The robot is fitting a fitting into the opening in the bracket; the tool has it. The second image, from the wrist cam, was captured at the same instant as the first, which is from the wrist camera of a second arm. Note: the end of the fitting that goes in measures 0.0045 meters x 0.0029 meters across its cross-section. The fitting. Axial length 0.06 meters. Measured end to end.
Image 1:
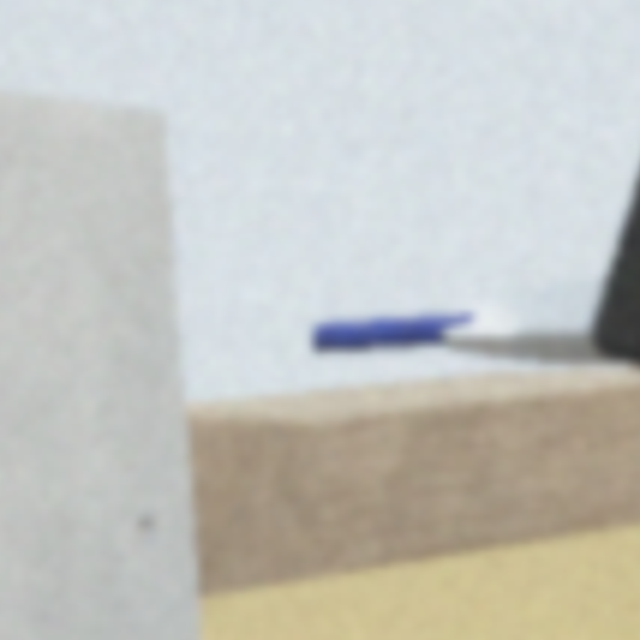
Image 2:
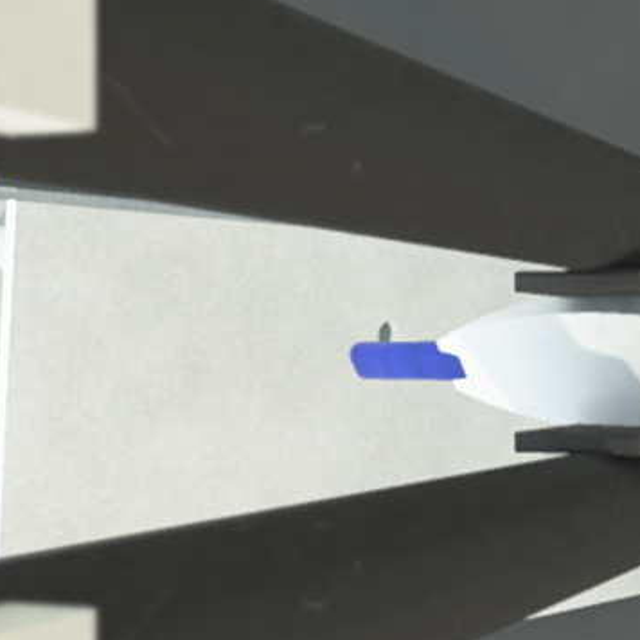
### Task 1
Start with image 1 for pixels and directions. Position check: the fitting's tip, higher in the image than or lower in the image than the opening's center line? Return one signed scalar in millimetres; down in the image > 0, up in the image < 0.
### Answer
-21.4
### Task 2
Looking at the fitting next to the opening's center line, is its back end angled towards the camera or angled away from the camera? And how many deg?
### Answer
away, 6°
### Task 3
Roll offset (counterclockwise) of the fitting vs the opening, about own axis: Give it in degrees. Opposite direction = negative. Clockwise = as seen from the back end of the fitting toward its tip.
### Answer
28
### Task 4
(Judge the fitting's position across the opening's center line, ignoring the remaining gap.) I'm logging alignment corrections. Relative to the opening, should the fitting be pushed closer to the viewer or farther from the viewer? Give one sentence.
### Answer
It should be pushed farther from the viewer.
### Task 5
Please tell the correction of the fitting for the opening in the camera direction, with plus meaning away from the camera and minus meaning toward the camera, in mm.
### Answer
+1.9 mm
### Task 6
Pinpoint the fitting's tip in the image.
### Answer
(315, 338)
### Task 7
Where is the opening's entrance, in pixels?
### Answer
(146, 532)
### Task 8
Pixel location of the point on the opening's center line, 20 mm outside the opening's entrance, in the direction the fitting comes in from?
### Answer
(307, 527)
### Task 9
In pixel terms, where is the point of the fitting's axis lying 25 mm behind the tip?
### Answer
(534, 324)
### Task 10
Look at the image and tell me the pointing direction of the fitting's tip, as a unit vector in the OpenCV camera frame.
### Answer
[-0.98, 0.06, 0.20]
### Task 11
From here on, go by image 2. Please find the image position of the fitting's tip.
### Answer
(362, 360)
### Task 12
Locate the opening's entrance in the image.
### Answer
(388, 339)
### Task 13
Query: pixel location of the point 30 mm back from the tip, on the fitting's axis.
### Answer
(550, 361)
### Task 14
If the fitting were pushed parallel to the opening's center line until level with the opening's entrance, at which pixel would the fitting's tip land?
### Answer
(247, 340)
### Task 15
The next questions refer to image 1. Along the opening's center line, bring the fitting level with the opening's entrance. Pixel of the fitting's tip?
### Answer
(132, 348)
